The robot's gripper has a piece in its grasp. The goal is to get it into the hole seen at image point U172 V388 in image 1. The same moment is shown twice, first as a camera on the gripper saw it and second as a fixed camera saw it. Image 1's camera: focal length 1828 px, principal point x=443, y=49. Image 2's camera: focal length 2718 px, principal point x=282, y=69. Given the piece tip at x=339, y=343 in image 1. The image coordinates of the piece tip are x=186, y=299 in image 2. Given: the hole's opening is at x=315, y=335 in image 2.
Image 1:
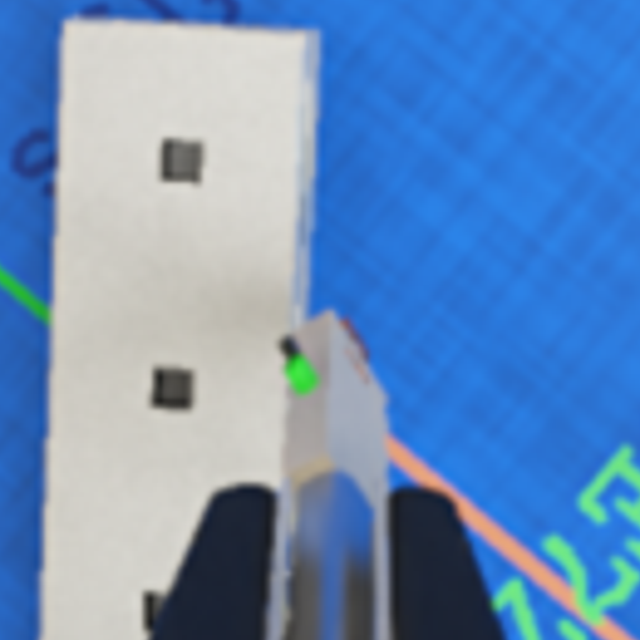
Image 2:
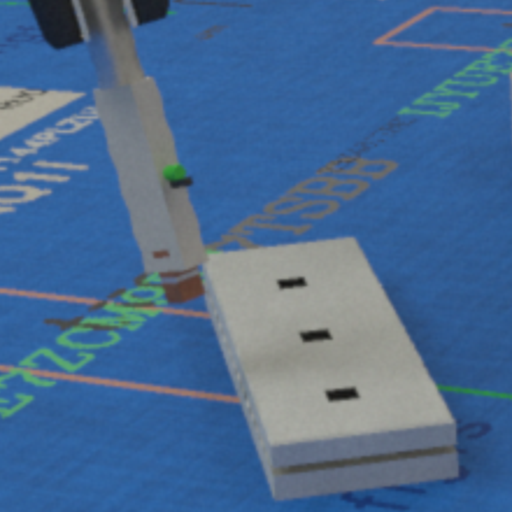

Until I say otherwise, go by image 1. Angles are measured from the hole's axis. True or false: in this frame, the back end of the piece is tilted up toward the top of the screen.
False
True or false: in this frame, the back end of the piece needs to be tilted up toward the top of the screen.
True
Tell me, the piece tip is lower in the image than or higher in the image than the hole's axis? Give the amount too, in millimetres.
higher, 7.3 mm
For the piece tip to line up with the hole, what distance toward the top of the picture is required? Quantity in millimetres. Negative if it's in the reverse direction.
-7.3
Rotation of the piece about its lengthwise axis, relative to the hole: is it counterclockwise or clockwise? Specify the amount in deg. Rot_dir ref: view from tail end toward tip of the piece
Hard to tell from this view: probably between 24.0° counterclockwise and 54.0° counterclockwise. A closer look or another angle would help.
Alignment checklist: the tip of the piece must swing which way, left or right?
right
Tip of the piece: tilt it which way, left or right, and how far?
9.9° to the right
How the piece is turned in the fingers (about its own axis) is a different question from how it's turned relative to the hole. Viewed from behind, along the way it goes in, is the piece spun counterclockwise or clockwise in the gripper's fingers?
counterclockwise
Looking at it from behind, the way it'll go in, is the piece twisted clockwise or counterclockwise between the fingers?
counterclockwise
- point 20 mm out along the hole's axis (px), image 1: x=109, y=441
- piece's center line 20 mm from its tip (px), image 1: x=337, y=444
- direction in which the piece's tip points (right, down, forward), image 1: [-0.05, -0.25, 0.97]
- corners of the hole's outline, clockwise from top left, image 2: x=298, y=332, x=328, y=328, x=333, y=339, x=303, y=342
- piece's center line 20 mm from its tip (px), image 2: x=145, y=160
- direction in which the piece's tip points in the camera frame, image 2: [0.28, 0.96, 0.09]
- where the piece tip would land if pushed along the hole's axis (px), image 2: x=193, y=372
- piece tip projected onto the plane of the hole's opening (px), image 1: x=360, y=320
